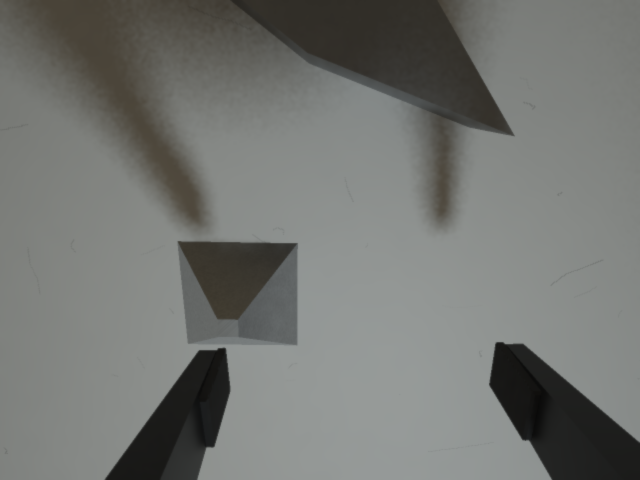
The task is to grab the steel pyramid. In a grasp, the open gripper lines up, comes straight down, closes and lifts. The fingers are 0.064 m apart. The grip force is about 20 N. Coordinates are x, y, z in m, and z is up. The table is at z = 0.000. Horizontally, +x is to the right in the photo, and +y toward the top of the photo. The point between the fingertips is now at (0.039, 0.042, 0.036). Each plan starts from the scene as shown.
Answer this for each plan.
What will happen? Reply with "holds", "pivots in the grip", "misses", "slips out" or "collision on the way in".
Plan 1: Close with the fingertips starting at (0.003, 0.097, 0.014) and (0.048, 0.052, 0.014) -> misses
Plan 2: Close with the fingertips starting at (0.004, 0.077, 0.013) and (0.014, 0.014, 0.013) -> slips out
